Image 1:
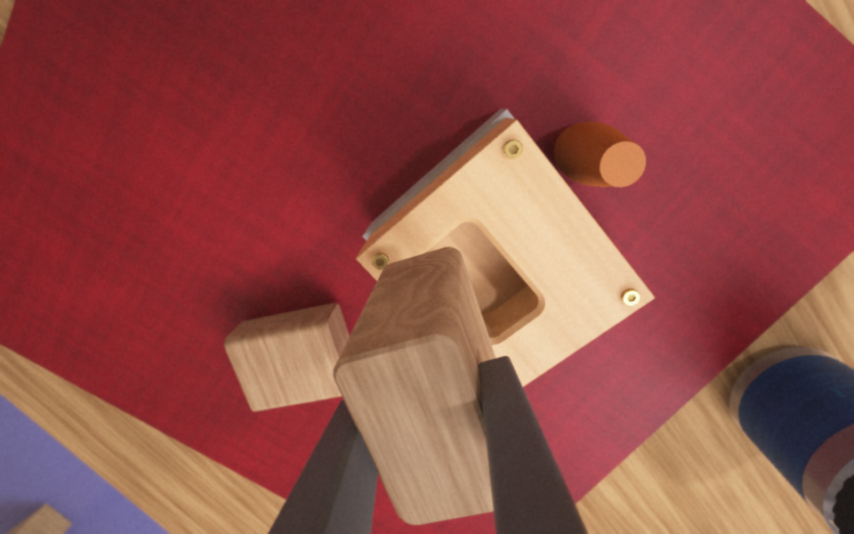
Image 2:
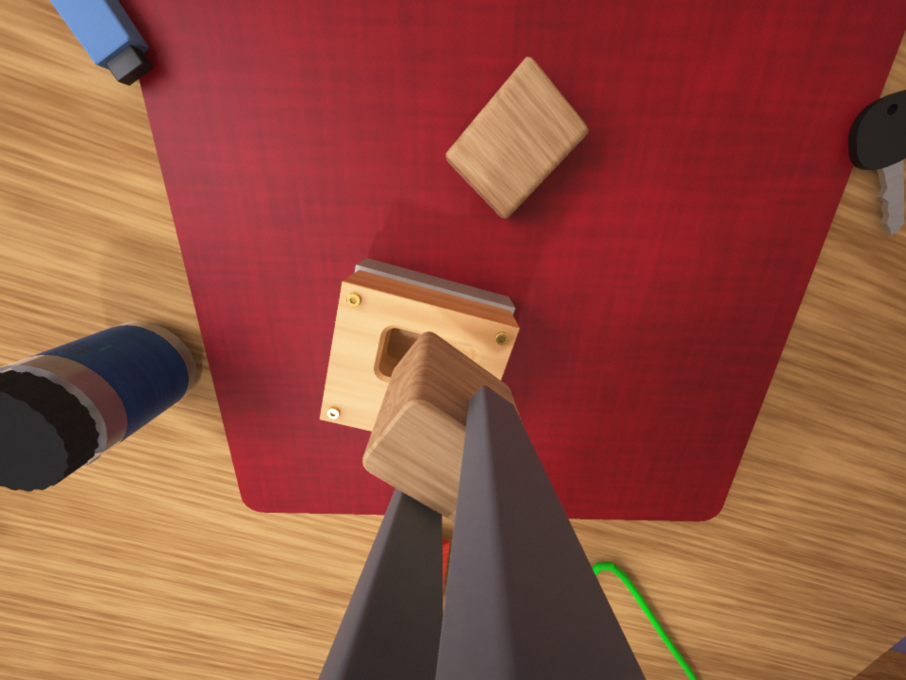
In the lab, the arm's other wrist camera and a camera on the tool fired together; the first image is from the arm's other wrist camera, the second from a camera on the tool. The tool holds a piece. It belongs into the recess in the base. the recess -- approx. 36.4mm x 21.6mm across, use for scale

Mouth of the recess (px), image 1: (480, 284)
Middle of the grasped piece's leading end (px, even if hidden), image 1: (440, 318)
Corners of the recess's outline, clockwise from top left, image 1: (414, 263), (469, 217), (544, 305), (489, 344)
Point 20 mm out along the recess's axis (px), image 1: (484, 312)
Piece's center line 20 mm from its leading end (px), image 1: (435, 360)
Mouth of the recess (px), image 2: (426, 363)
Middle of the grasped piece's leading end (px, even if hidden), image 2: (452, 382)
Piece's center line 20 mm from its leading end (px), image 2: (453, 415)
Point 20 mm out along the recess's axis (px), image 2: (422, 387)
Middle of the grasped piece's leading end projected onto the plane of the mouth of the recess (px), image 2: (452, 350)
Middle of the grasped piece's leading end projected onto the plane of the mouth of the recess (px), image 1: (442, 280)

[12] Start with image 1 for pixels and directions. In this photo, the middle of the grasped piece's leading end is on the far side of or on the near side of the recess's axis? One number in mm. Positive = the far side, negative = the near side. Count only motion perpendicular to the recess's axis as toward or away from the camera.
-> -2

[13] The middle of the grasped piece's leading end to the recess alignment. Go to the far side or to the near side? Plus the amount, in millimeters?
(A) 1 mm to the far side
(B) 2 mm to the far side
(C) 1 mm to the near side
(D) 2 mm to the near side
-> B

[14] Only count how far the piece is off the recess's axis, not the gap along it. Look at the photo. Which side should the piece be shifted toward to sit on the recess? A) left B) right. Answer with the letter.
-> B

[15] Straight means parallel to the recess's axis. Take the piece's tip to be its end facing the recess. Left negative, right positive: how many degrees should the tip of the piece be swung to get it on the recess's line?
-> -2.1°

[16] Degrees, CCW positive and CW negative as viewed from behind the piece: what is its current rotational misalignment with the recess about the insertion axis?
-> -22.4°

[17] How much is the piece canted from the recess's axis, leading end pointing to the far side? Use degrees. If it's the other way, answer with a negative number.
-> -0.6
